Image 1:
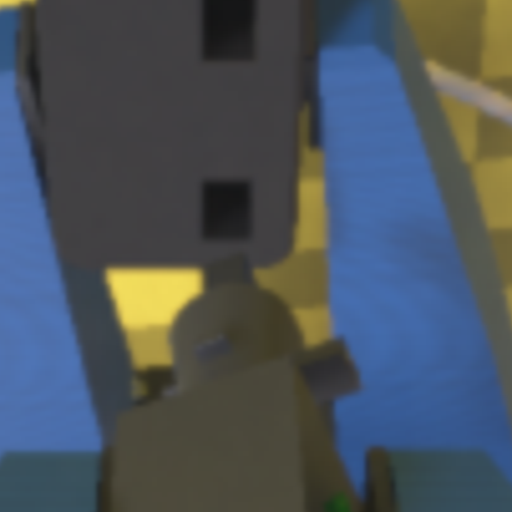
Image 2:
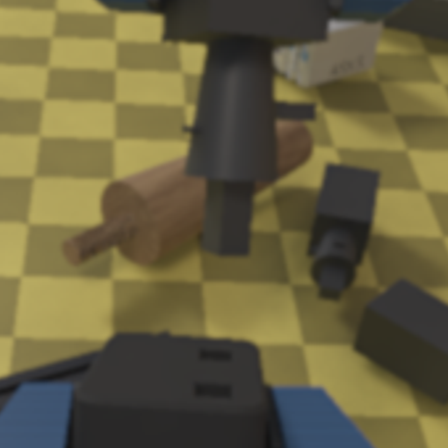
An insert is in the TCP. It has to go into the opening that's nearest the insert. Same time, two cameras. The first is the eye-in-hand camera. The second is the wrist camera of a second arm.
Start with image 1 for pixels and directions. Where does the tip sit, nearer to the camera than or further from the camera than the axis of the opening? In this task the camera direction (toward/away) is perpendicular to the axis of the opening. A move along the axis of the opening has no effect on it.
nearer
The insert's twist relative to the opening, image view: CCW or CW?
CCW
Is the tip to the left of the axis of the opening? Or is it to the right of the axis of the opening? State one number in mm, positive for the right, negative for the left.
0
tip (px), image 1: (234, 283)
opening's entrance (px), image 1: (227, 211)
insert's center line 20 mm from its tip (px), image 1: (239, 411)
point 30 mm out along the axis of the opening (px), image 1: (234, 381)
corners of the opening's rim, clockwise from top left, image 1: (202, 180), (253, 180), (252, 240), (202, 240)
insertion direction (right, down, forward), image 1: [-0.01, -0.67, 0.74]
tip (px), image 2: (225, 253)
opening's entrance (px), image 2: (213, 389)
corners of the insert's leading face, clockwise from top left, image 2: (201, 250), (230, 250), (249, 256), (219, 256)
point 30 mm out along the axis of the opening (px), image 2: (229, 165)
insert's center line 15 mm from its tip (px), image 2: (233, 137)
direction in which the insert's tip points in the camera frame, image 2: [-0.05, 0.95, 0.32]
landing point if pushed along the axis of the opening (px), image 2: (215, 383)
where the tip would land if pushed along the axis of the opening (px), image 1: (230, 185)
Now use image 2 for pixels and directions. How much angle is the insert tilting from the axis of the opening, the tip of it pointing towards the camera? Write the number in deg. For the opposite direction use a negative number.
0
